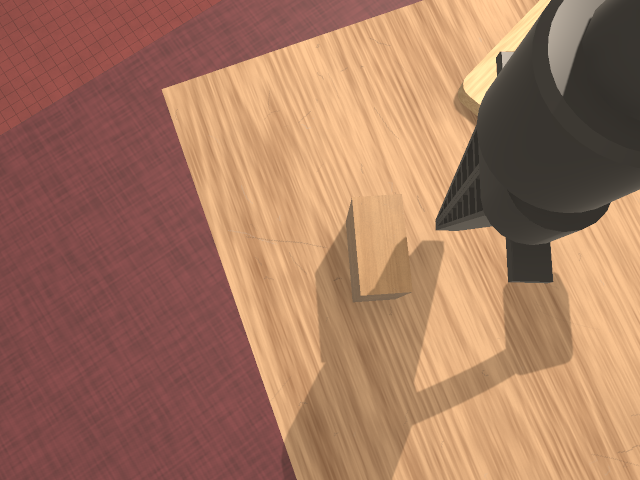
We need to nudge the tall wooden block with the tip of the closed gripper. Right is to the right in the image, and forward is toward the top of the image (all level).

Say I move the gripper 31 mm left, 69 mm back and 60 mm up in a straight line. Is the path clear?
Yes.
